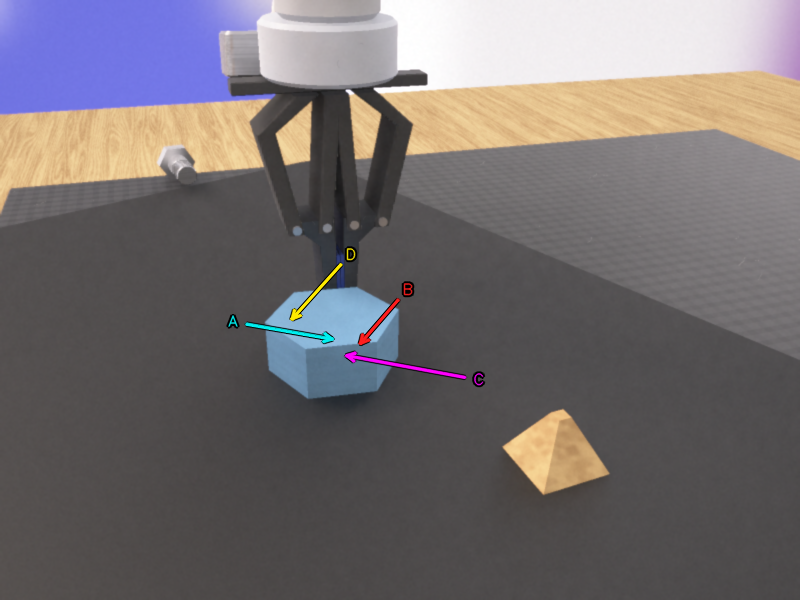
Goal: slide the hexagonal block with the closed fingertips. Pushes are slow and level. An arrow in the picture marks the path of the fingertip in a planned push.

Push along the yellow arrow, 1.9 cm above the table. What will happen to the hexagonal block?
It slides, and turns counterclockwise by about 25° (seen from above).
